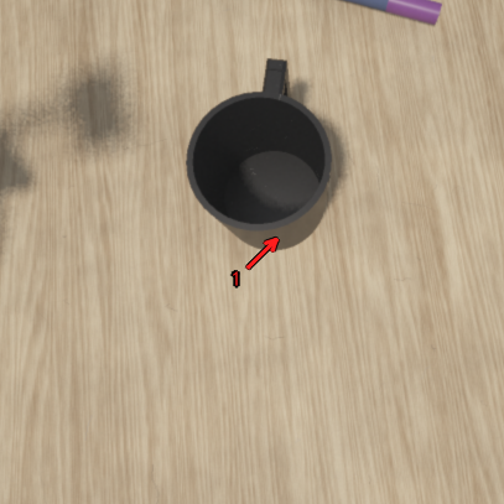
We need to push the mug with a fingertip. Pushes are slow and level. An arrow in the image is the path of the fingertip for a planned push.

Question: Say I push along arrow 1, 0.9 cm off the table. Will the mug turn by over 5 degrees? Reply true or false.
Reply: true
